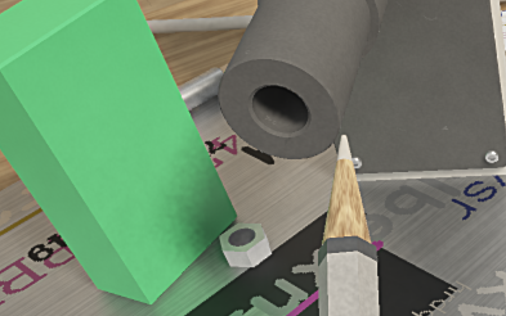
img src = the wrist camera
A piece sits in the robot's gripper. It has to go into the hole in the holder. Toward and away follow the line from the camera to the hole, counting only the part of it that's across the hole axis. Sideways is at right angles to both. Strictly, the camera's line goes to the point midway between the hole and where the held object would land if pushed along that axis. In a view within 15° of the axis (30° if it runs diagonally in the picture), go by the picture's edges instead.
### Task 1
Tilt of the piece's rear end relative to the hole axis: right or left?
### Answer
right

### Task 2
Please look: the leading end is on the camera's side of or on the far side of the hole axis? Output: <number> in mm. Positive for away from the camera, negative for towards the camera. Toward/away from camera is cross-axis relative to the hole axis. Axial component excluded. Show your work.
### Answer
Leading end at x=343, y=136, hole at x=279, y=111
Gap along the axis ≈ 9.9 mm
Pushed straight in, it lands at x=352, y=108
Its miss has a component of 30.9 px towards the camera
Scale that way ≈ 3.92 px/mm
Offset = 30.9 / 3.92 = 7.9 mm
Final answer: -7.9

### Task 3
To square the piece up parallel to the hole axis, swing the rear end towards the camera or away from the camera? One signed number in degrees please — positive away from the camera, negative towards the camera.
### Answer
-14

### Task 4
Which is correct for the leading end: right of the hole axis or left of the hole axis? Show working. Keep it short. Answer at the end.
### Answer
Leading end at x=343, y=136, hole at x=279, y=111
Gap along the axis ≈ 9.9 mm
Pushed straight in, it lands at x=352, y=108
Its miss has a component of 67.6 px right
Scale that way ≈ 5.18 px/mm
Offset = 67.6 / 5.18 = 13.1 mm
Final answer: right

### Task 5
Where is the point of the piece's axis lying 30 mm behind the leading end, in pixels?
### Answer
x=347, y=271

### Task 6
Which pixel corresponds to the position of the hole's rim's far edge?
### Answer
x=273, y=132

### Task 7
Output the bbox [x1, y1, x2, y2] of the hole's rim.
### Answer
[251, 87, 307, 134]

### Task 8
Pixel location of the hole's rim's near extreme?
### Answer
x=286, y=90

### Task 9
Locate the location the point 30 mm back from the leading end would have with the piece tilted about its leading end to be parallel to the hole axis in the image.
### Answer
x=313, y=238

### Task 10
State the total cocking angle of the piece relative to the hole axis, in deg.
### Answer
21 degrees
